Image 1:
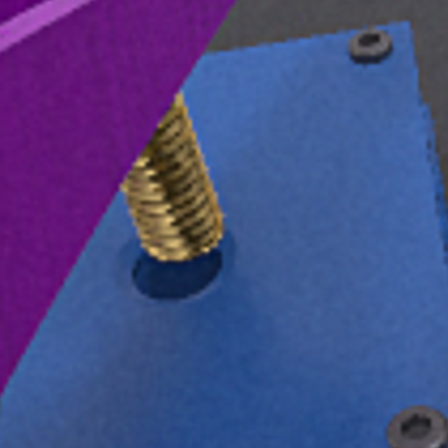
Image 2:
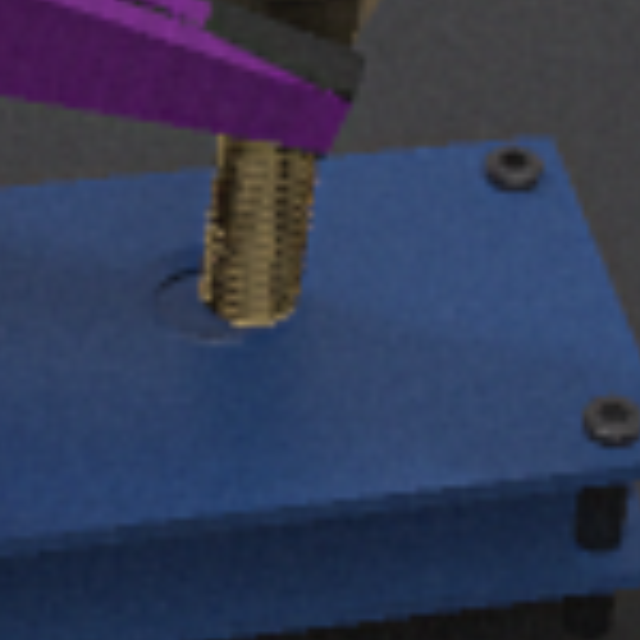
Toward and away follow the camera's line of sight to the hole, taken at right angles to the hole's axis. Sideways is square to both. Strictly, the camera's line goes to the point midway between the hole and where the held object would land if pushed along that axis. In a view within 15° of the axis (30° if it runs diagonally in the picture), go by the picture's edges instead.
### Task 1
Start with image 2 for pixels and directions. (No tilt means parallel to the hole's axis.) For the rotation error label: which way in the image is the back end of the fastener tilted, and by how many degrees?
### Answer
Right, 2°
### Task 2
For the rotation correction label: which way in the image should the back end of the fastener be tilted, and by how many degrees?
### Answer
Left, 2°
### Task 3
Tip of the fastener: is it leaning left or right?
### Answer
Left.
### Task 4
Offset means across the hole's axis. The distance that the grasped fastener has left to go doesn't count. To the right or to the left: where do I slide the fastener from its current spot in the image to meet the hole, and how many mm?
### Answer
To the left, 3.7 mm
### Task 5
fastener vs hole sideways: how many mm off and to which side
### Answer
3.7 mm, right
